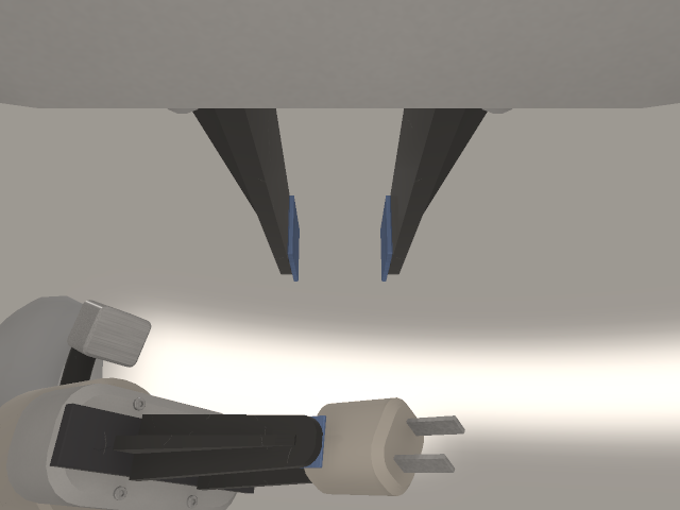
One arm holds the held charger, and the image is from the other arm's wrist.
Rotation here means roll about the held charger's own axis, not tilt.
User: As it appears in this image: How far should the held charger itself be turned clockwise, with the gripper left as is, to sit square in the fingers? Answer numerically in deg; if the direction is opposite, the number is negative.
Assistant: -27.9

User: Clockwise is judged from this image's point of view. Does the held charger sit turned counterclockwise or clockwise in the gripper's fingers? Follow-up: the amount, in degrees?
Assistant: clockwise, 27.9 degrees

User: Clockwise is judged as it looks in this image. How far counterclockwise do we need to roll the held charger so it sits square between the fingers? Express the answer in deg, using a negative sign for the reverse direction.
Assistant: 27.9

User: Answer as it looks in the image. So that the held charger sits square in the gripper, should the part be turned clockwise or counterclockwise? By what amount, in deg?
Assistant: counterclockwise, 27.9 degrees
